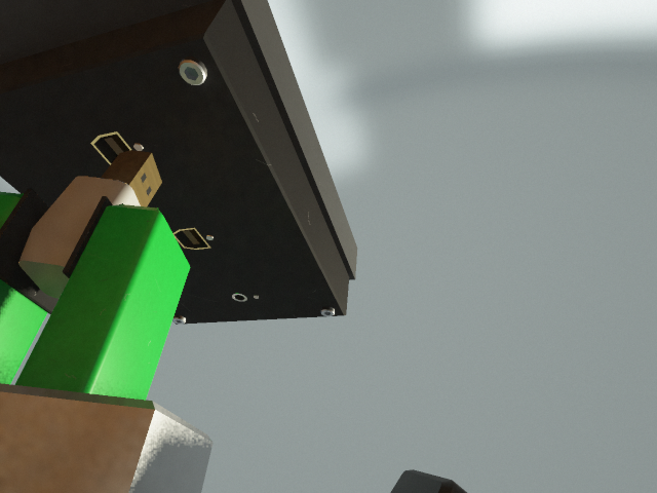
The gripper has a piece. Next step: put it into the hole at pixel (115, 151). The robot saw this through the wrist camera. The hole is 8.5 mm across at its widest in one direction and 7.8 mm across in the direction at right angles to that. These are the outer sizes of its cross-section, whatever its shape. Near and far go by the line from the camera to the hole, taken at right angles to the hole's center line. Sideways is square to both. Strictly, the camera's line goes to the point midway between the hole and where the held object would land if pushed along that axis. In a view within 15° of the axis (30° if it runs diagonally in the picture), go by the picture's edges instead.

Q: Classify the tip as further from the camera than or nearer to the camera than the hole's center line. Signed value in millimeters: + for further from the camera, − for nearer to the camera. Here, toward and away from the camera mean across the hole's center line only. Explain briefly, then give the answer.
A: Tip at (141, 165), hole at (115, 151)
Gap along the axis ≈ 8.5 mm
Pushed straight in, it lands at (155, 140)
Its miss has a component of 29.7 px nearer to the camera
Scale that way ≈ 2.87 px/mm
Offset = 29.7 / 2.87 = 10.3 mm
=> -10.3

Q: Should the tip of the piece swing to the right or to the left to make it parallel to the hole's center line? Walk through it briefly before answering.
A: Tip at (141, 165)
30 mm back along its center line: (62, 276)
If it were straight, that would be at (72, 281)
The difference has a component of 11.2 px to the left
At about 6.79 px/mm, that's 11.2 / 6.79 = 1.6 mm
Its back end leans asin(1.6 / 30) = 3° that way, so its tip points to the right
=> left

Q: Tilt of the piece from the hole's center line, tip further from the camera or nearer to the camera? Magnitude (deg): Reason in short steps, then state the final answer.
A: If it were straight, the piece would be seen about 50° from end-on
It's seen about 49° from end-on
Its back end leans 50 - 49 = 1° nearer to the camera, so its tip points further from the camera
=> further, 1 deg

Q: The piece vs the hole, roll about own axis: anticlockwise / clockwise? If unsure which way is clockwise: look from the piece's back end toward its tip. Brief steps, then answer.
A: Across its tip, its midline runs from (124, 163) to (157, 167)
Matched to the hole, that would run from (127, 167) to (155, 162)
So it's rolled about 19° clockwise
=> clockwise

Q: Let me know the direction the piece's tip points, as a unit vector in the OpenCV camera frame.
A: [0.13, -0.75, 0.65]
